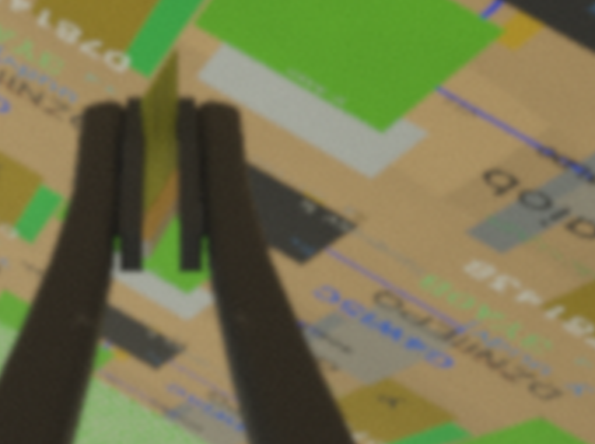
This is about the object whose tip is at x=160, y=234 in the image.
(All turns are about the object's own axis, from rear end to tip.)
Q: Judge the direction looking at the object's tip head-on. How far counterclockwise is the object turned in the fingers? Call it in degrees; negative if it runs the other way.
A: 27
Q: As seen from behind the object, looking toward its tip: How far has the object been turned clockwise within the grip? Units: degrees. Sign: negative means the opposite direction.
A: 27
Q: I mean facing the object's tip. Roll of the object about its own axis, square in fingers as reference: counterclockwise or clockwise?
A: counterclockwise
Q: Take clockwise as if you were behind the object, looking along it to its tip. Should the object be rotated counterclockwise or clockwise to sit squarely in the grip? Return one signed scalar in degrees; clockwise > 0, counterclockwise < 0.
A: -27
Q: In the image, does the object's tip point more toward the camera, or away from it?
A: away
